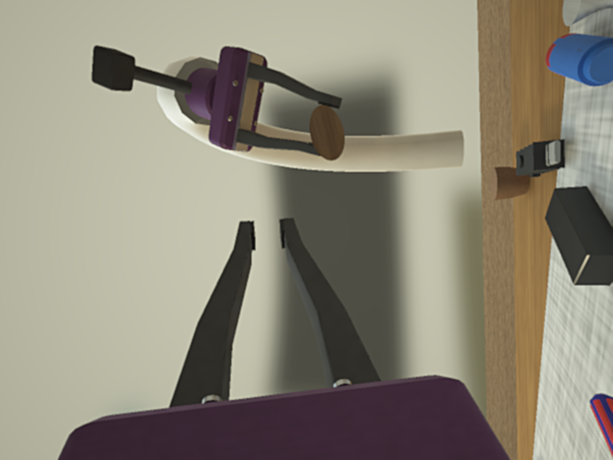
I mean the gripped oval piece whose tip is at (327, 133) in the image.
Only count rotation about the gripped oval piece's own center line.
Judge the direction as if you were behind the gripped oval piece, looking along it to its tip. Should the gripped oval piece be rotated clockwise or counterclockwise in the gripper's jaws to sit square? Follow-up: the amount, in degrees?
counterclockwise, 29.7°
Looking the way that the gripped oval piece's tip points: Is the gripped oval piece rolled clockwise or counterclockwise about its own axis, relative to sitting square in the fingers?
clockwise
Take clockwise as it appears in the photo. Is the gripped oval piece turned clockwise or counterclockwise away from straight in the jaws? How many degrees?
counterclockwise, 29.7°
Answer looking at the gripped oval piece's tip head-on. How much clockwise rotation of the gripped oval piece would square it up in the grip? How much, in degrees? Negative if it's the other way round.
29.7
